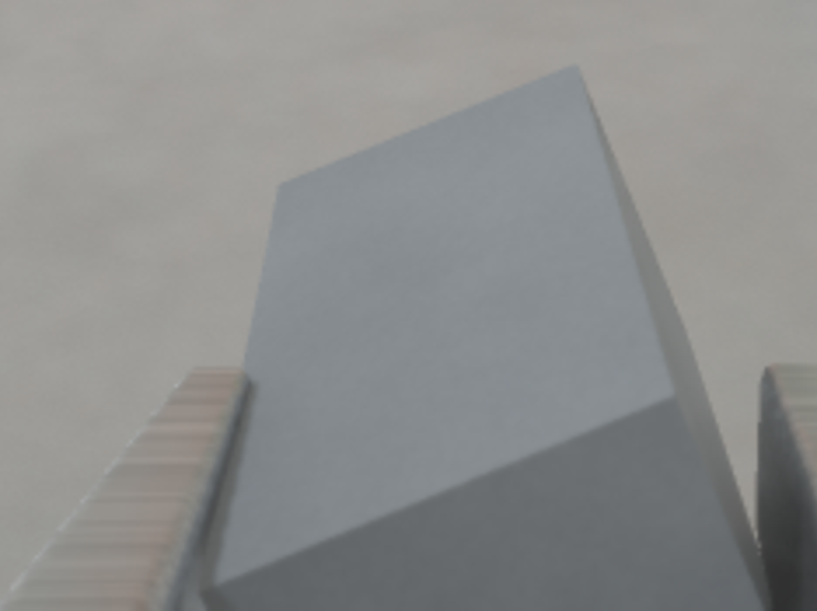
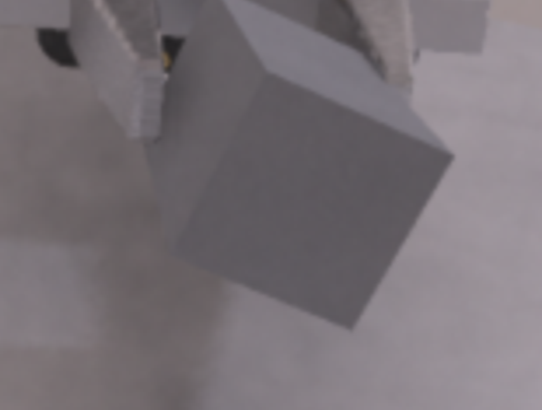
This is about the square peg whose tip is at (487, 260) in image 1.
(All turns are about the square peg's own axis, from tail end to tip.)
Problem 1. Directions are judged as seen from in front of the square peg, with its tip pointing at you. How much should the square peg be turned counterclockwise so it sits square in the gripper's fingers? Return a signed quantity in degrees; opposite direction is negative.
22

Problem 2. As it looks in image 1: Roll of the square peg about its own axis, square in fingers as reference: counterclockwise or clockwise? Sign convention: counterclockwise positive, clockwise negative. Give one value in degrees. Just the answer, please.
22

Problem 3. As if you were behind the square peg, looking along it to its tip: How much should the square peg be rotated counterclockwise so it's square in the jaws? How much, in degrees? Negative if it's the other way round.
-22

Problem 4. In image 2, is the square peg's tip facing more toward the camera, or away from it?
Toward

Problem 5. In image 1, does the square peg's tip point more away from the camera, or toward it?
Away
